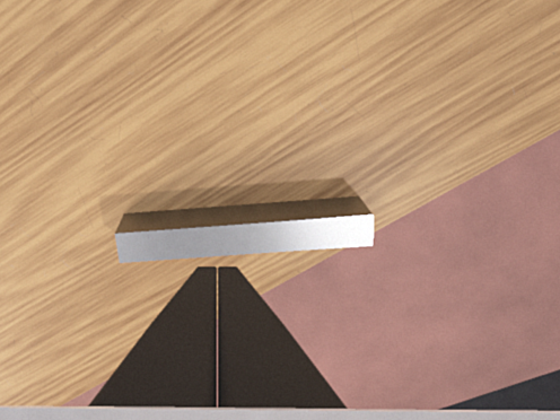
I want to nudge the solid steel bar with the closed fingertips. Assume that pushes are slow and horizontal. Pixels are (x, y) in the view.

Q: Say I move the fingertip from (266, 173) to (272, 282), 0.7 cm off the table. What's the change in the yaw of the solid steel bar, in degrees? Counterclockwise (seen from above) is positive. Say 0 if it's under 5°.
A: -44
